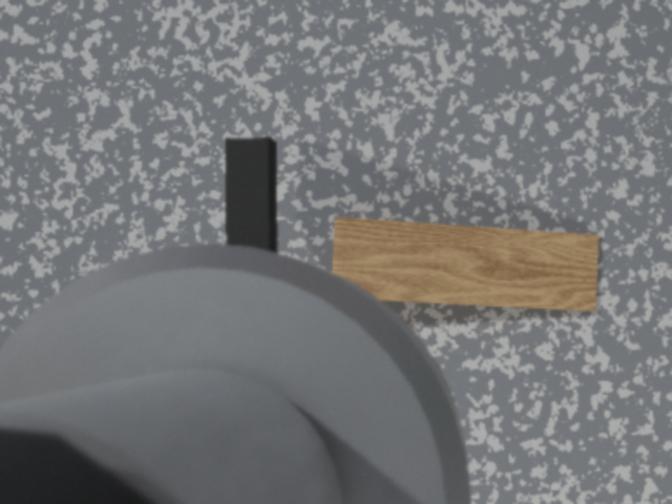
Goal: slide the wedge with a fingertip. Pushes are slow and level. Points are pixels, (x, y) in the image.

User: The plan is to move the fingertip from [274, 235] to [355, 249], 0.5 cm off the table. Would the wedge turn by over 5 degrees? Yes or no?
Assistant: No
